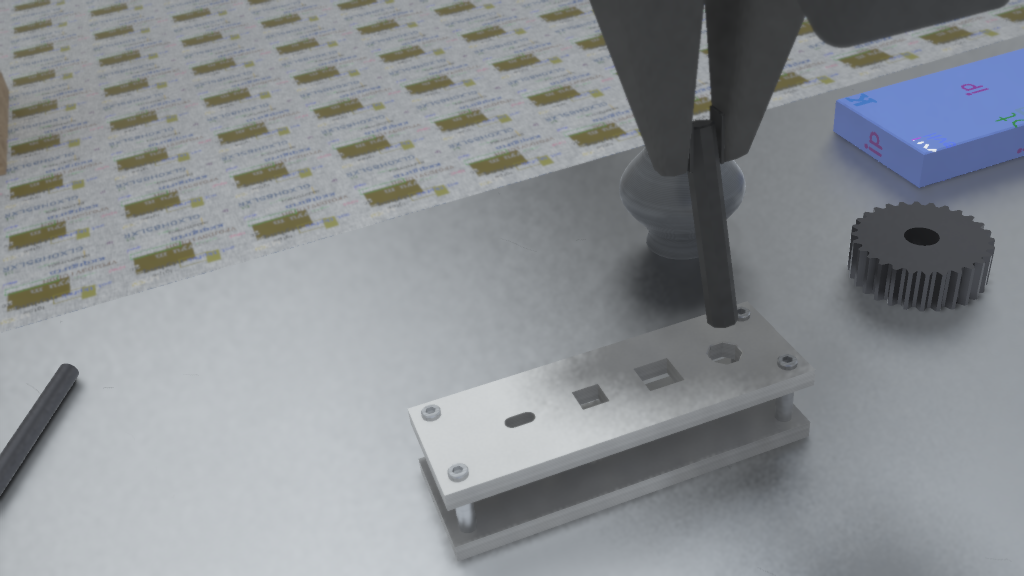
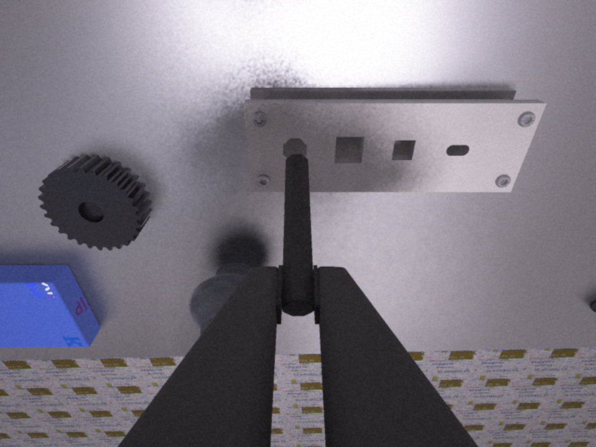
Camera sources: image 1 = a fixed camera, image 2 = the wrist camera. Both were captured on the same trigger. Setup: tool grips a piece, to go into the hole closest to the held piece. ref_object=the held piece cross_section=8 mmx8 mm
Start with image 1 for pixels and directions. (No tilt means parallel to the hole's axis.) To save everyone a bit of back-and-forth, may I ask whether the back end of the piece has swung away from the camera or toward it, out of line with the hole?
Away

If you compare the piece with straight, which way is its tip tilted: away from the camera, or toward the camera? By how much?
Toward the camera, 12 degrees

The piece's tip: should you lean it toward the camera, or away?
away

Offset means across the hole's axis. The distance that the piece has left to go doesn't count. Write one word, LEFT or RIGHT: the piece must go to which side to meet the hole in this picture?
RIGHT

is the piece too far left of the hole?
yes

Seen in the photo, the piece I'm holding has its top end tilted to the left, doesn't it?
Yes
